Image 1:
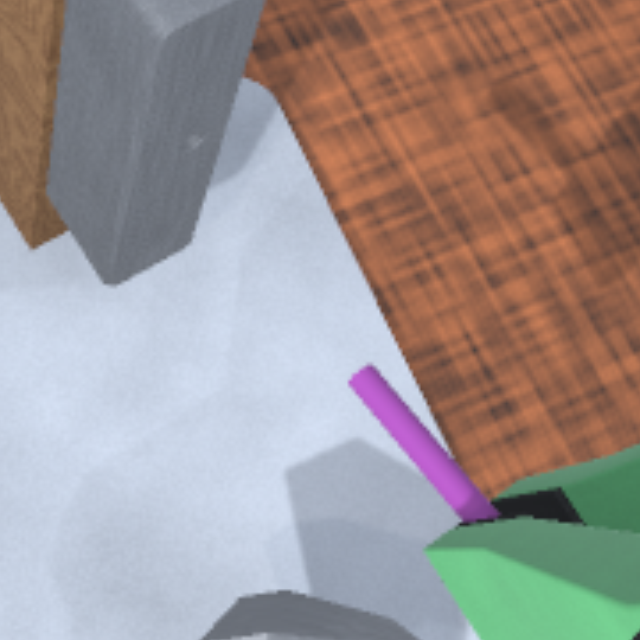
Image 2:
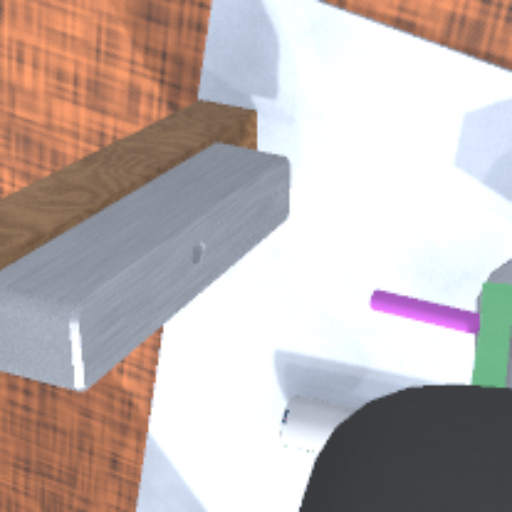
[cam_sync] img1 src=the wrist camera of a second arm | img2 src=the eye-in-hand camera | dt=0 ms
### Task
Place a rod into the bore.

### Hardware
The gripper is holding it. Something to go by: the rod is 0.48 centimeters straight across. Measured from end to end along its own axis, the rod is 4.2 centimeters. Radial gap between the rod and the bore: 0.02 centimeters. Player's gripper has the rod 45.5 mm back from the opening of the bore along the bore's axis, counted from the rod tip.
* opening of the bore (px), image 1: (192, 143)
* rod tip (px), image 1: (360, 374)
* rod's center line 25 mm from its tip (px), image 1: (475, 510)
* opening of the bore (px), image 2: (198, 253)
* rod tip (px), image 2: (374, 299)
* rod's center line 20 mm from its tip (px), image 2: (456, 319)
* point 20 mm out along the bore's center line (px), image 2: (275, 270)
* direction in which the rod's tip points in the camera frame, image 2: [-0.92, -0.21, 0.32]
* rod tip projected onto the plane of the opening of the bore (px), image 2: (192, 257)
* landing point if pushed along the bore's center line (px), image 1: (194, 135)
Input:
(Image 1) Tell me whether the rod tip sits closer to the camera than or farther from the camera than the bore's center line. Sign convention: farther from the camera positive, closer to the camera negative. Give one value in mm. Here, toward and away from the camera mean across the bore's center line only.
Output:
-3
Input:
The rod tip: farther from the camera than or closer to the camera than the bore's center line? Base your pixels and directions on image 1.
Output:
closer
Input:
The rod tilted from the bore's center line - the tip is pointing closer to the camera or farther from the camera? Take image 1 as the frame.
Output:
farther
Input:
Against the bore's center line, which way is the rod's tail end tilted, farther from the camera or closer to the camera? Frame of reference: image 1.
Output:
closer
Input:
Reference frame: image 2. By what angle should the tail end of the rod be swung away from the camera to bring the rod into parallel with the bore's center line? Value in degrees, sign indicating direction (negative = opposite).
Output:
+7
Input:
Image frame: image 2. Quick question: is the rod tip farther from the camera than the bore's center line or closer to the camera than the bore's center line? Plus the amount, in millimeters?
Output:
closer, 3 mm
